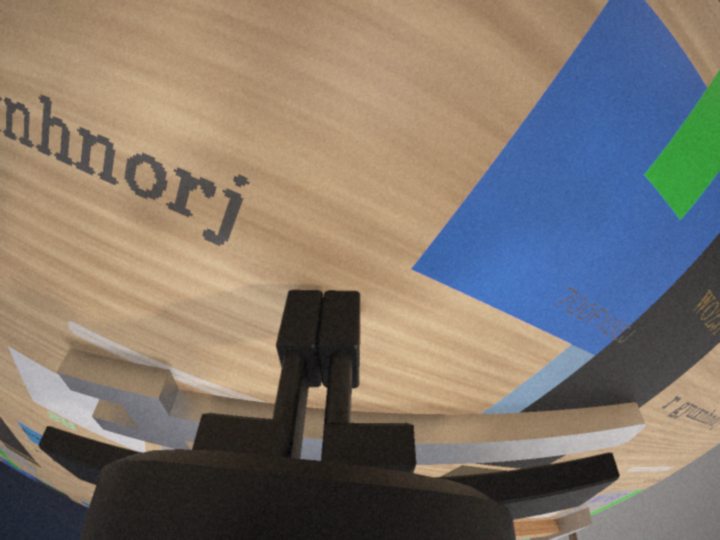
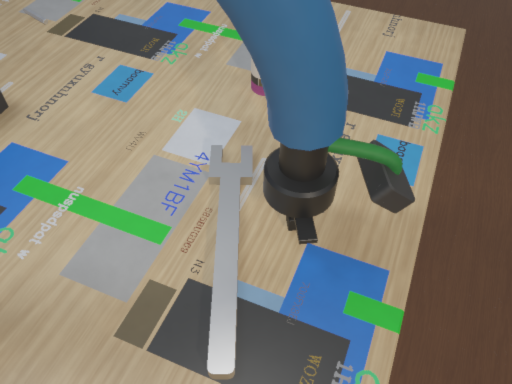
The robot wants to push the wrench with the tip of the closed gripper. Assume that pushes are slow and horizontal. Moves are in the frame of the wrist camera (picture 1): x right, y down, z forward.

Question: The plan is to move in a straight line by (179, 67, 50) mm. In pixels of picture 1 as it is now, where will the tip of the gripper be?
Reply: (668, 411)

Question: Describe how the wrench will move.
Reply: It slides along with almost no turn.

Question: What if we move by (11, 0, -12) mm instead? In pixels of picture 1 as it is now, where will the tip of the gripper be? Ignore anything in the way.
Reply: (370, 319)

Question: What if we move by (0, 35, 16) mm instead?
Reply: (332, 417)
